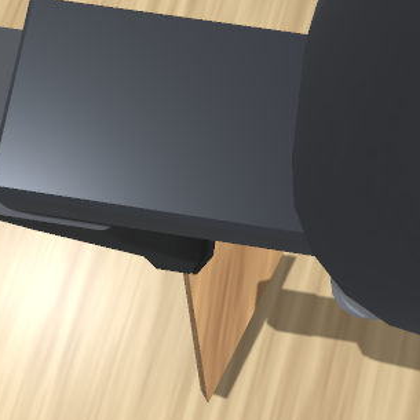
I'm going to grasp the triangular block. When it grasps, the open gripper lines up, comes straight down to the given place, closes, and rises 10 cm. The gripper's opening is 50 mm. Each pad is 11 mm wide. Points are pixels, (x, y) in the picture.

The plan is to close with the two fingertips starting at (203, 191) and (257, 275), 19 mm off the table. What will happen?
A finger hits the triangular block on the way in.
